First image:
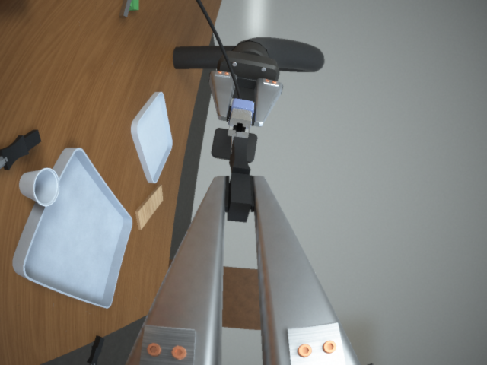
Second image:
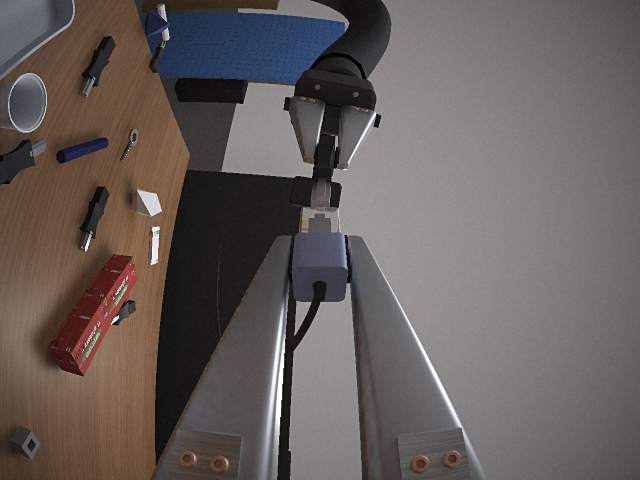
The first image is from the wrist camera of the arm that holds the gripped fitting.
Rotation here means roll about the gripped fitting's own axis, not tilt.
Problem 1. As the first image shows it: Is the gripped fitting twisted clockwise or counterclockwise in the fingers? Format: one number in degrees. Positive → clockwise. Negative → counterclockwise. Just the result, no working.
10
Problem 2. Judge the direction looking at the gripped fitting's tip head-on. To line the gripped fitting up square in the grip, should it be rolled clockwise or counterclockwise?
Clockwise
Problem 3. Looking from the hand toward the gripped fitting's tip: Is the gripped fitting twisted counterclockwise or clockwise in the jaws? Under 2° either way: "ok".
Clockwise
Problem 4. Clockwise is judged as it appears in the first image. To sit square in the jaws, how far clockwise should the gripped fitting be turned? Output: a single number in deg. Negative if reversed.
-10
